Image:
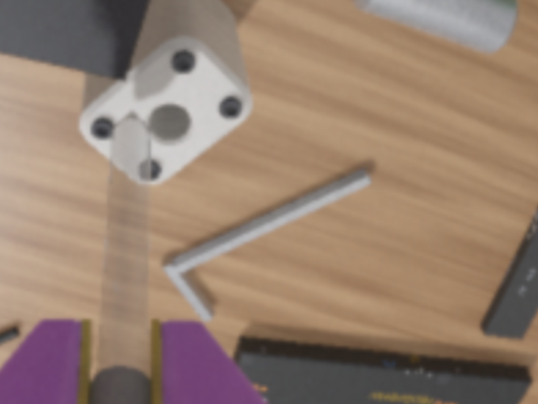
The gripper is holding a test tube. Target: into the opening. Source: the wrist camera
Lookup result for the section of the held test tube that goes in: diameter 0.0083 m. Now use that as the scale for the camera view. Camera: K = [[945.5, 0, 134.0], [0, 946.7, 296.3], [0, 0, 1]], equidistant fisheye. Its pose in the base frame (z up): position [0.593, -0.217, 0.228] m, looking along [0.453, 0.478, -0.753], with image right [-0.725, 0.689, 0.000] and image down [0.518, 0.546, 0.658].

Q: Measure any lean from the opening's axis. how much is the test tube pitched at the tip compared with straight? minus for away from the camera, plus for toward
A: +5°
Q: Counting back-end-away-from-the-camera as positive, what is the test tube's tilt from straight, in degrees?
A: 5 degrees
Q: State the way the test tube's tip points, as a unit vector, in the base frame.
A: [-0.08, -0.05, -1.00]
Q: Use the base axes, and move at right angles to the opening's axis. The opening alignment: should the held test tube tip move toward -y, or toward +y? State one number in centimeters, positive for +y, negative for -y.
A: +0.91
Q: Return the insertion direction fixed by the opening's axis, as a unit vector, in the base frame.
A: [0.00, 0.00, -1.00]
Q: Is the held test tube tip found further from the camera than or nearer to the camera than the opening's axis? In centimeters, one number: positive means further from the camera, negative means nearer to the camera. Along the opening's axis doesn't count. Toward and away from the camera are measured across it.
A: -0.48
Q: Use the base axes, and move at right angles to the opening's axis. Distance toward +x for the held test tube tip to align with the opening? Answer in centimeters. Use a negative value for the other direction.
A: -0.31
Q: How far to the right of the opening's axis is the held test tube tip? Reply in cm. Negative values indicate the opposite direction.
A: -0.83
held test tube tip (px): [132, 114]
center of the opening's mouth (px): [169, 123]
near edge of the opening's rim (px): [169, 104]
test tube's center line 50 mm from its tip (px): [125, 275]
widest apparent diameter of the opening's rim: 44 px
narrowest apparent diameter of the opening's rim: 37 px
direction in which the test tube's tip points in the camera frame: [0.02, -0.72, 0.69]
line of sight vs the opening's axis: 31°
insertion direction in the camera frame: [0.00, -0.66, 0.75]
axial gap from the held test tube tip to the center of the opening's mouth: 0.34 cm
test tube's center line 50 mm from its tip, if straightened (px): [131, 256]
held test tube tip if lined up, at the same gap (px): [170, 131]
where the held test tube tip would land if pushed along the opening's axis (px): [132, 106]
